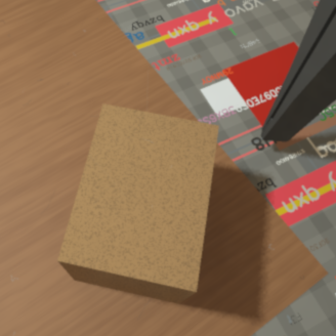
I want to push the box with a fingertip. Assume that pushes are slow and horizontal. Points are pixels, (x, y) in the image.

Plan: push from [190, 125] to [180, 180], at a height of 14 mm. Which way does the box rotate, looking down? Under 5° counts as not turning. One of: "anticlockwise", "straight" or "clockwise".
clockwise
